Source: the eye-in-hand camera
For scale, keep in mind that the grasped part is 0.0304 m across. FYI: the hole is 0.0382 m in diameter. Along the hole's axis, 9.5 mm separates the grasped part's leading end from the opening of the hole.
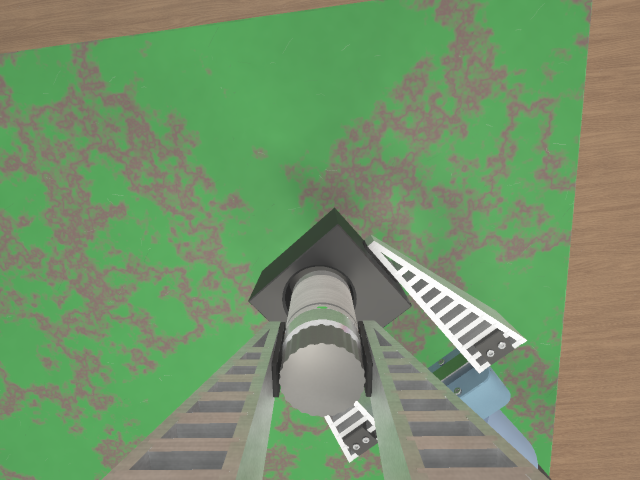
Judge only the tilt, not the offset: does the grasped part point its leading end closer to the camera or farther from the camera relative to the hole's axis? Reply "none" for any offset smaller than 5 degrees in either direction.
none
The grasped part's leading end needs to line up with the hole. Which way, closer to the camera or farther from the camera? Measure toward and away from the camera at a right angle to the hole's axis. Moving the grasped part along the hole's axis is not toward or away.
farther
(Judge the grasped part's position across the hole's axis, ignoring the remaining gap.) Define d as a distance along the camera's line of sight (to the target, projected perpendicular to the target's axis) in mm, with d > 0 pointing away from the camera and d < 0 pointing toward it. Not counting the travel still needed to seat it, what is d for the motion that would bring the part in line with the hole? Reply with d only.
6.5
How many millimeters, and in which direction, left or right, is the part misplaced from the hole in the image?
1.1 mm, right
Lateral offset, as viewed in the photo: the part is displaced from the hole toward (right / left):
Right
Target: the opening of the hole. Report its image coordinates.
[319, 299]
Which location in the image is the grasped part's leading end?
[321, 296]
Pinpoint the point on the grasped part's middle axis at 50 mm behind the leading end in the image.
[321, 353]
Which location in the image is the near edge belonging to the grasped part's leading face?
[321, 272]
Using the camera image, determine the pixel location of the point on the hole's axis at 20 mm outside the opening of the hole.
[319, 317]
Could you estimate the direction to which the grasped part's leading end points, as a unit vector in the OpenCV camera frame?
[0.00, -0.27, 0.96]
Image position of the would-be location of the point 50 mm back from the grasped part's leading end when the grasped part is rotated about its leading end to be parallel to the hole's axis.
[321, 353]
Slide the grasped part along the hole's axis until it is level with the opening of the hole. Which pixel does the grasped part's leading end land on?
[321, 289]
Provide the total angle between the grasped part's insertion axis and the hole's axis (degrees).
0 degrees
